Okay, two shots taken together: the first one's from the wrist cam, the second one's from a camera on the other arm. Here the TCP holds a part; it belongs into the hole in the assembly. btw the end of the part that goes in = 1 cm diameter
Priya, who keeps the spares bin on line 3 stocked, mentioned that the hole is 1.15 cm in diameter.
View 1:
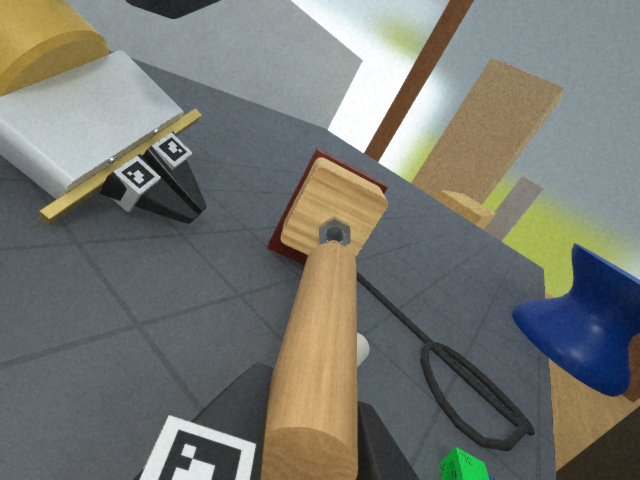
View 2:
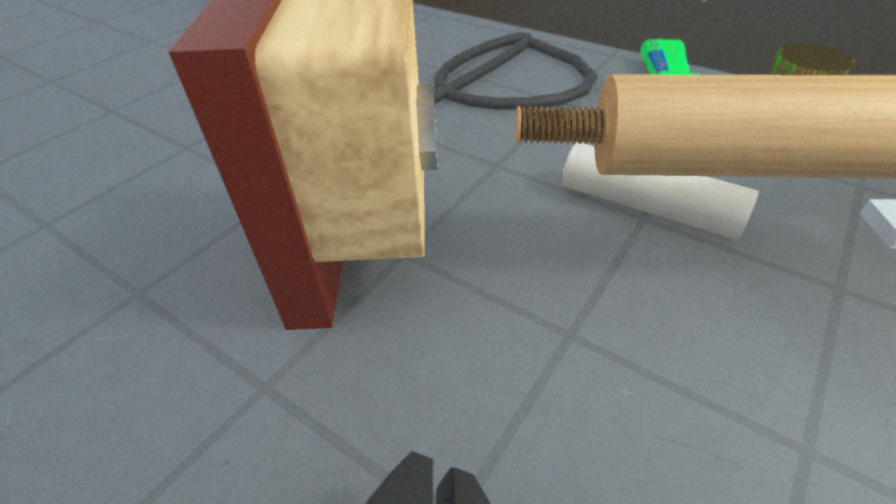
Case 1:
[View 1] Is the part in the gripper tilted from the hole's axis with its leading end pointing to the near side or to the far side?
Far side
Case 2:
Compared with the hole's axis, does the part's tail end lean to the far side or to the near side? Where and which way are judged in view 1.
Near side
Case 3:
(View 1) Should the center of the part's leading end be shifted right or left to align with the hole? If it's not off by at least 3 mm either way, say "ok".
ok
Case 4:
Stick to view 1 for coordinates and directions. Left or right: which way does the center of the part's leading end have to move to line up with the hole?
Right
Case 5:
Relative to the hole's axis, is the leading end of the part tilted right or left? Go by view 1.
Right
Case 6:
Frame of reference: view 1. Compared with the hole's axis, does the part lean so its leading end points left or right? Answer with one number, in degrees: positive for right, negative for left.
5
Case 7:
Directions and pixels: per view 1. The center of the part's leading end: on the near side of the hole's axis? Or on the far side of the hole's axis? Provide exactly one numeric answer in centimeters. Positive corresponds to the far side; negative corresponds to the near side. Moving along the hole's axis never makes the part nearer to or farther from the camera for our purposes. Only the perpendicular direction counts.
-0.2
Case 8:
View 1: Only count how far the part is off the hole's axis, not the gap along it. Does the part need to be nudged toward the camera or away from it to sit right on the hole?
Away from it
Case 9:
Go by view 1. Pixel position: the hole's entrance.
(334, 235)
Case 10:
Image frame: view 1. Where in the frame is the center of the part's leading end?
(333, 247)
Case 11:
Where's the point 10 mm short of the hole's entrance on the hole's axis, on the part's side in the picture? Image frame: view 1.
(335, 242)
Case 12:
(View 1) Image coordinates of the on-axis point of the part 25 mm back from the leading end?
(330, 267)
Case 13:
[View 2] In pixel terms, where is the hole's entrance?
(435, 127)
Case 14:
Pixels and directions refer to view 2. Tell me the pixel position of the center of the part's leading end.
(516, 125)
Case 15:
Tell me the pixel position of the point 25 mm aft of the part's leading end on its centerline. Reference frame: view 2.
(611, 125)
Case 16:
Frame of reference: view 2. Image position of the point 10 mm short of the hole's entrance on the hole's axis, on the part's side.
(471, 126)
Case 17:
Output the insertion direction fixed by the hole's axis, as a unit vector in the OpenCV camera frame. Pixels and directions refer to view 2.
[-1.00, 0.05, -0.01]
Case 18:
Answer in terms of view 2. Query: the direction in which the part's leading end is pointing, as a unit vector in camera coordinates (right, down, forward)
[-1.00, -0.03, 0.07]
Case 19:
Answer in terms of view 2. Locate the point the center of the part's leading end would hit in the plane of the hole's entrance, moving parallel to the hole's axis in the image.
(435, 128)
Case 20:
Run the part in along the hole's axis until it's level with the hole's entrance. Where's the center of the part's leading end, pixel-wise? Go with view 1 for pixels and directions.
(332, 232)
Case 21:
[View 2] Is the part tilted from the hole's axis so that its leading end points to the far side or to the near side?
Far side
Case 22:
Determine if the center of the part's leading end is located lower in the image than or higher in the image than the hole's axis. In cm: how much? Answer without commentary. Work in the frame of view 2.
0.0 cm
